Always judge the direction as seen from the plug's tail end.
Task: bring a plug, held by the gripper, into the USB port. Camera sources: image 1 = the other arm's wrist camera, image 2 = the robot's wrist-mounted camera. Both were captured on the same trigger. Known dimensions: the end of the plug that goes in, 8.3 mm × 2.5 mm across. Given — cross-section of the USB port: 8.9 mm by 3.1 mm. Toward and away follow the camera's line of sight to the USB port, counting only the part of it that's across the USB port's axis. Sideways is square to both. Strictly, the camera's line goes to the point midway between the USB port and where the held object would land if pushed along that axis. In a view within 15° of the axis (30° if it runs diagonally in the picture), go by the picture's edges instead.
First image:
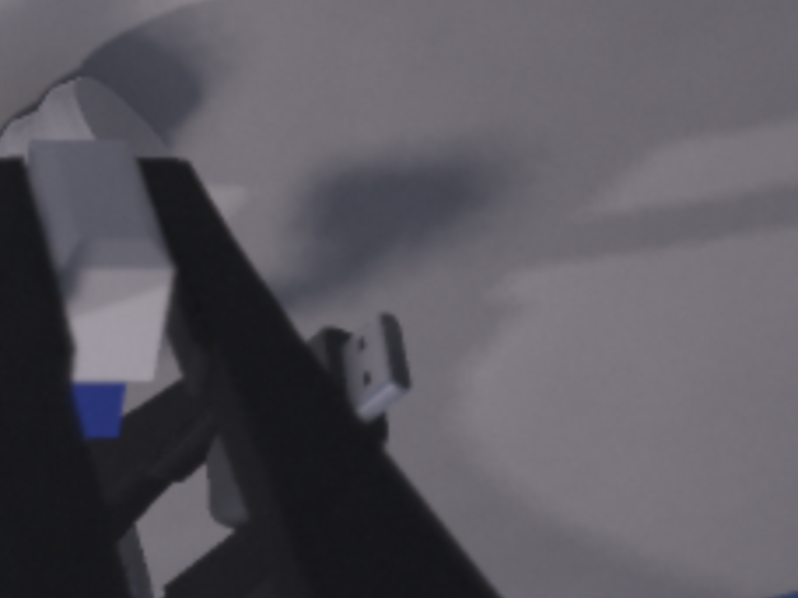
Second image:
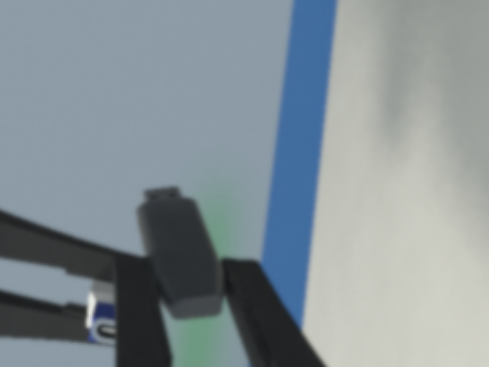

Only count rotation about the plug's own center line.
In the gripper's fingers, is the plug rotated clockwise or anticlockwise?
Anticlockwise
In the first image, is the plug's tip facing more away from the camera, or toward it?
Toward
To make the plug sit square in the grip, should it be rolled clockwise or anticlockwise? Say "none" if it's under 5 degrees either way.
Clockwise
